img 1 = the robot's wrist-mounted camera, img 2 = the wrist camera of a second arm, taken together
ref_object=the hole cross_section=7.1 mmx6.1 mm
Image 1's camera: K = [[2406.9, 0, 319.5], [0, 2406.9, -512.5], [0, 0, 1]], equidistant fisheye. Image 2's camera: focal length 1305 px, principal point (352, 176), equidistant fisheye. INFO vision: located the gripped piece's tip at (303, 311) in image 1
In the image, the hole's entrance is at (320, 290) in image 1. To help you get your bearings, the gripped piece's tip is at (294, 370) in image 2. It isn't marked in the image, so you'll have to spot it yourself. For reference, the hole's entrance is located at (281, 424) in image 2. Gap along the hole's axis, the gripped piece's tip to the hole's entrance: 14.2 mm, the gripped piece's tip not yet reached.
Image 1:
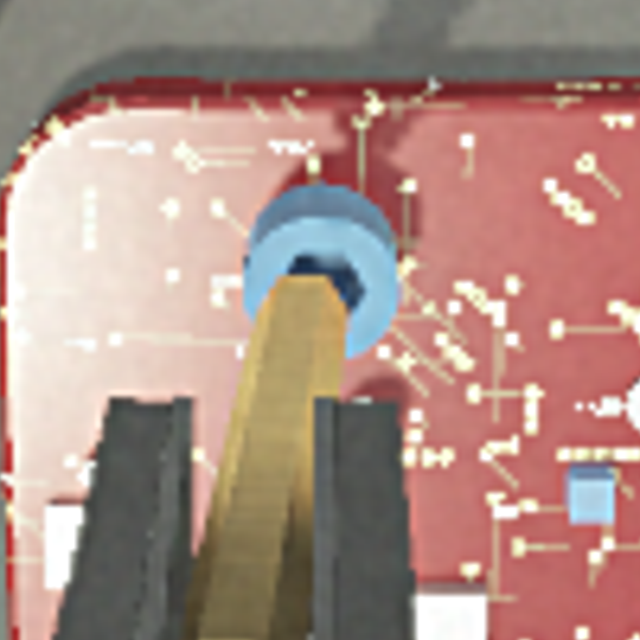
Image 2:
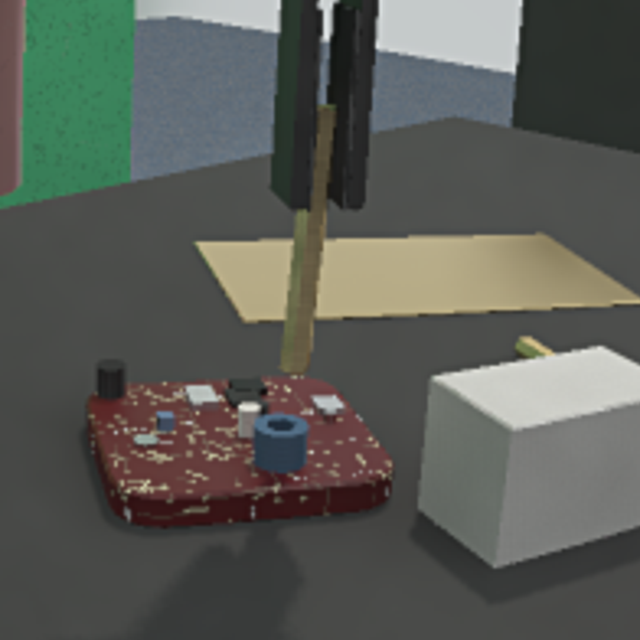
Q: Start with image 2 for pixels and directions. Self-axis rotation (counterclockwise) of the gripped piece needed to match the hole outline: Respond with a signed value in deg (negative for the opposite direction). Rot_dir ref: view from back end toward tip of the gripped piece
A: 0
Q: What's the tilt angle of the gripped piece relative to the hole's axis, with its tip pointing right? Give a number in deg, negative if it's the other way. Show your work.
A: Tip at (294, 370)
50 mm back along its center line: (319, 142)
If it were straight, that would be at (307, 142)
The difference has a component of 12.5 px right
At about 4.91 px/mm, that's 12.5 / 4.91 = 2.5 mm
Its back end leans asin(2.5 / 50) = 3° that way, so its tip points left
Answer: -3
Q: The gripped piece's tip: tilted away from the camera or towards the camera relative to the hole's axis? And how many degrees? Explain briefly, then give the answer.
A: If it were straight, the gripped piece would be seen about 68° from end-on
It's seen about 69° from end-on
Its back end leans 69 - 68 = 1° away from the camera, so its tip points towards the camera
Answer: 1 degree towards
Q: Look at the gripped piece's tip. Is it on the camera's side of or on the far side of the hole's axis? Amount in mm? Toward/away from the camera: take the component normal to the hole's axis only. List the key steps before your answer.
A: Image 2: tip at (294, 370), hole at (281, 424)
Image 1: tip at (303, 311), hole at (320, 290)
Let g be the gap along the axis, d the offset away from image 2's camera, and s the offset to the right in image 2
s ≈ 2.2 mm
In image 2 it looks 11.8 mm out along the axis: 0.91 g + 0.42 d = 11.8
In image 1 it looks 1.5 mm out along the axis: 0.32 g + 0.9 d - 0.28 s = 1.5
Solving: g = 14.2 mm, d = -2.7 mm
Answer: 2.7 mm to the camera's side
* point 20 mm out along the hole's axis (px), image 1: (320, 384)
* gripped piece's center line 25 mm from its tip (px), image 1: (278, 445)
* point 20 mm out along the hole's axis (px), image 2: (285, 340)
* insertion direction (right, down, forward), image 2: [-0.07, 0.97, 0.23]
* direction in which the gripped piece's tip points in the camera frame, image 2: [-0.12, 0.97, 0.22]
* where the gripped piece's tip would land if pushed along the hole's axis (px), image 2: (290, 430)
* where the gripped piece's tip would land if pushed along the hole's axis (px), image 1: (304, 249)
